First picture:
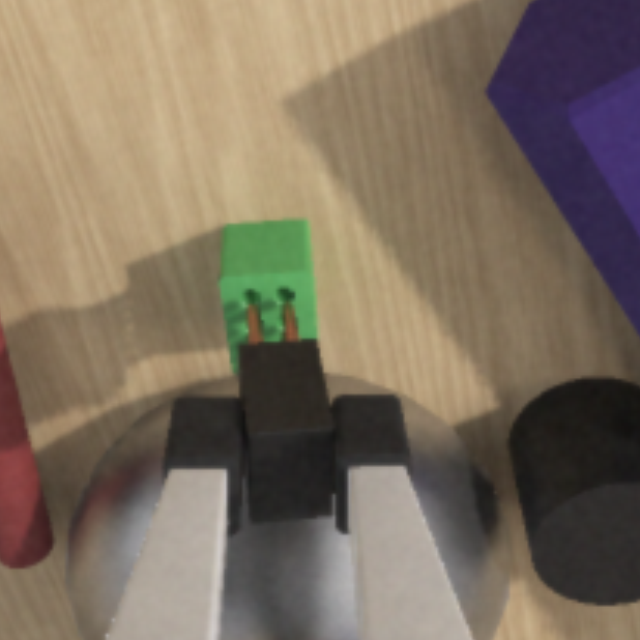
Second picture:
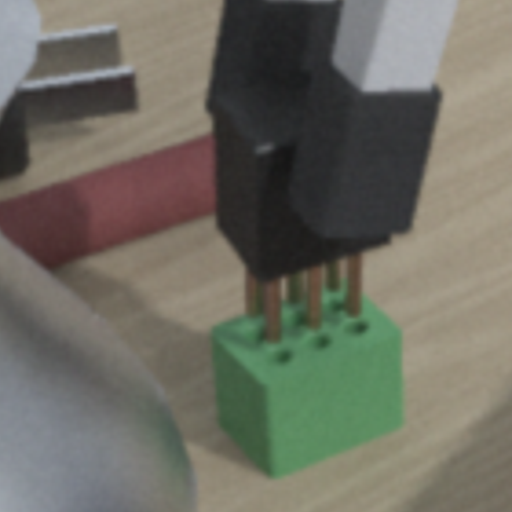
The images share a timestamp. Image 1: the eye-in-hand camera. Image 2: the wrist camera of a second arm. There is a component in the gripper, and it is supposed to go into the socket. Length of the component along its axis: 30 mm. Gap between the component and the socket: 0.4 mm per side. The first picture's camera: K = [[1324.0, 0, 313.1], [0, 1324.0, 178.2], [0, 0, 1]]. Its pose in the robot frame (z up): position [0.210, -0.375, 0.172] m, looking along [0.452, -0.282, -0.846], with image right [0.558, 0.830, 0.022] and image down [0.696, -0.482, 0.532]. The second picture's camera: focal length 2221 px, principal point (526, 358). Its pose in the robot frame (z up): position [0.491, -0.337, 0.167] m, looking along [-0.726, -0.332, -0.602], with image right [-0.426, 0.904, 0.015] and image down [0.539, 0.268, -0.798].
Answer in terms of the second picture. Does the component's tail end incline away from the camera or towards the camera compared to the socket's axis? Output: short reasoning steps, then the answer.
If it were straight, the component would be seen about 54° from end-on
It's seen about 49° from end-on
Its tail end leans 54 - 49 = 5° towards the camera, so its tip points away from the camera
Answer: towards

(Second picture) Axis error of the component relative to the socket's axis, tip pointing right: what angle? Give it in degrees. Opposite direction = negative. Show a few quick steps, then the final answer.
Tip at (303, 312)
20 mm back along its center line: (303, 174)
If it were straight, that would be at (295, 165)
The difference has a component of 7.1 px right
At about 9.14 px/mm, that's 7.1 / 9.14 = 0.8 mm
Its tail end leans asin(0.8 / 20) = 2° that way, so its tip points left
Answer: -2

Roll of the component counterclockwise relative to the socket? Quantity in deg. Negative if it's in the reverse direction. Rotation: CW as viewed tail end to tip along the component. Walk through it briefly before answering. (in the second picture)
Across its tip, its midline runs from (258, 327) to (348, 298)
Matched to the socket, that would run from (260, 329) to (346, 295)
So it's rolled about 5° clockwise
Answer: -5

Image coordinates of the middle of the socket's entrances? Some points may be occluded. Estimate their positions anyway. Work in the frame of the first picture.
(270, 324)

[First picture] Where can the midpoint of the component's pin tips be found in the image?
(270, 335)

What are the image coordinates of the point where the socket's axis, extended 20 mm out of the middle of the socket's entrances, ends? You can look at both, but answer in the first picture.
(269, 414)

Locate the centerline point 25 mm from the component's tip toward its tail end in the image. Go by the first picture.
(287, 453)

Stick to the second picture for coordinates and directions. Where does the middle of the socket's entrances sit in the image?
(306, 329)

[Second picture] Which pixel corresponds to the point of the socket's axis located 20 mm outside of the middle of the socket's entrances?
(297, 184)

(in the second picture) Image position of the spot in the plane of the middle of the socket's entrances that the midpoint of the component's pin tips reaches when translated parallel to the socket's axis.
(304, 330)

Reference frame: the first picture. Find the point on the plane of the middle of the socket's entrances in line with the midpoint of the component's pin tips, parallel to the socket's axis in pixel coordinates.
(270, 324)
